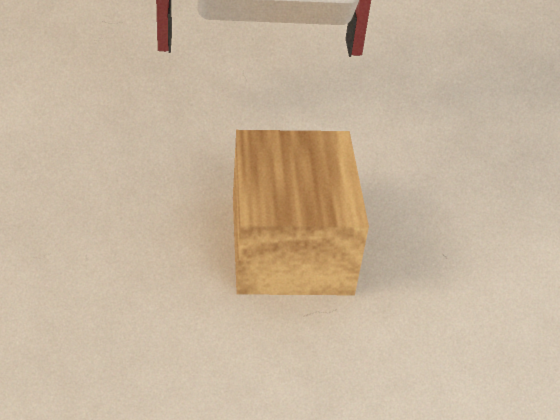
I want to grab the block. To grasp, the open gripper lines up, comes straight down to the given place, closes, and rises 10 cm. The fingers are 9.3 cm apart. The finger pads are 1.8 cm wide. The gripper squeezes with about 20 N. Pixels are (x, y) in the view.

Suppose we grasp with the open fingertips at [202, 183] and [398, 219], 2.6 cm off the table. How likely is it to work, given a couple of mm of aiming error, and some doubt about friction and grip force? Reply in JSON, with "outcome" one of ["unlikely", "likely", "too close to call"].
{"outcome": "likely"}
